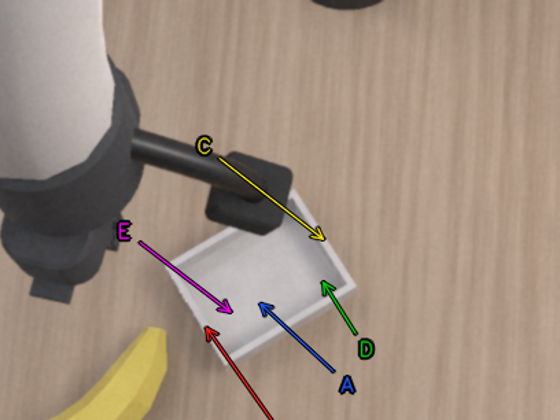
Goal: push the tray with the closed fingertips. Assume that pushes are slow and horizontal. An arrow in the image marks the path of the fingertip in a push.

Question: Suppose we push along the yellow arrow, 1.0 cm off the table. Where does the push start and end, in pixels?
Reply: From [219, 158] to [323, 238]

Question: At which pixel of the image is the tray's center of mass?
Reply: [261, 280]

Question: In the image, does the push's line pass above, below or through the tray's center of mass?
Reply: Above it

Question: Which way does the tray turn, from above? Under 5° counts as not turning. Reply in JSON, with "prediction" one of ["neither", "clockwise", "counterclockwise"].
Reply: {"prediction": "clockwise"}
